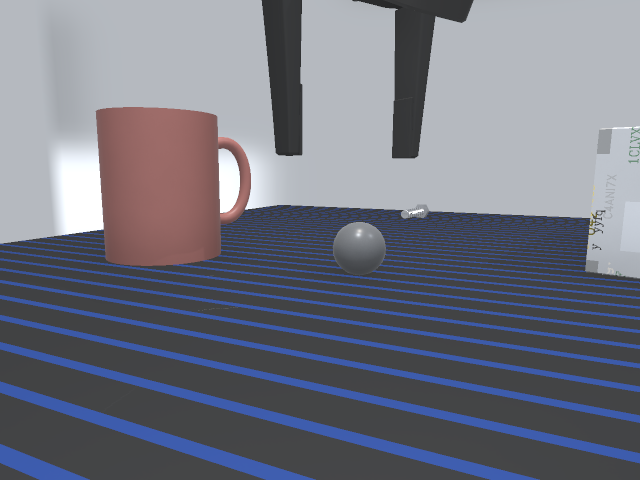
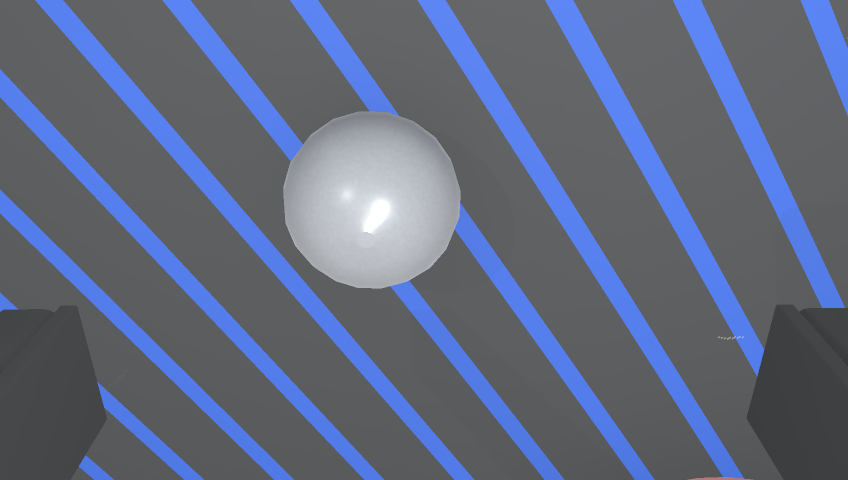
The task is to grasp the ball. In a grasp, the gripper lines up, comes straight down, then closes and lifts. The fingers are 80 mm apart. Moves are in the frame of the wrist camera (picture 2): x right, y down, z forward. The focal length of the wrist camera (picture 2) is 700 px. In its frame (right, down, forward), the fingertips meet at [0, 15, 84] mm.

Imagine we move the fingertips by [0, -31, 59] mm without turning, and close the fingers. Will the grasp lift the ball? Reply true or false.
true
